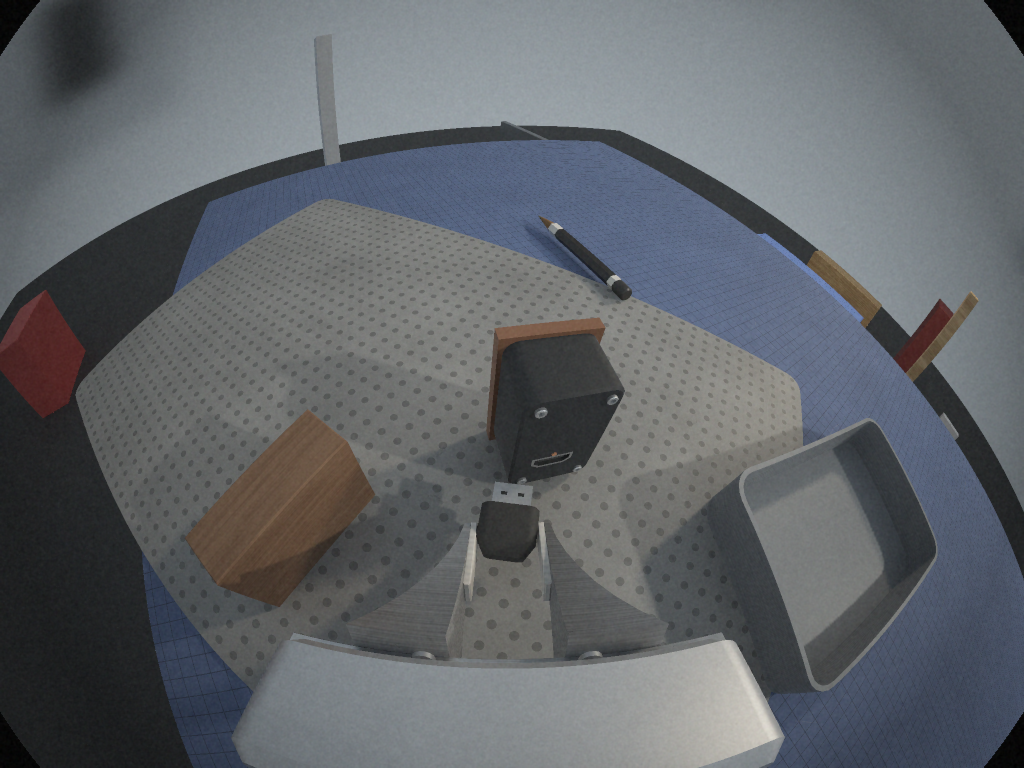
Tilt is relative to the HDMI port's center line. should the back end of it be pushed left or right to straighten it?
right
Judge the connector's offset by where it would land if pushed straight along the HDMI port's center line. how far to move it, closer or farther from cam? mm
farther, 5.1 mm
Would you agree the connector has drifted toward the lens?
Yes
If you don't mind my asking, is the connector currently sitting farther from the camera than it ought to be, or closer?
closer
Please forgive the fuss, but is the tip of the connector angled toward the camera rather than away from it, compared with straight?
No
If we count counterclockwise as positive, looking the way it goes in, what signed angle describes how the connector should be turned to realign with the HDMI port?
-6°
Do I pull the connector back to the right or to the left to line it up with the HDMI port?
right
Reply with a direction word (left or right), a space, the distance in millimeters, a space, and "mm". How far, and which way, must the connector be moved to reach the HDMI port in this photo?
right 16.6 mm
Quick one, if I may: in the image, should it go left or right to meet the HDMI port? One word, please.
right
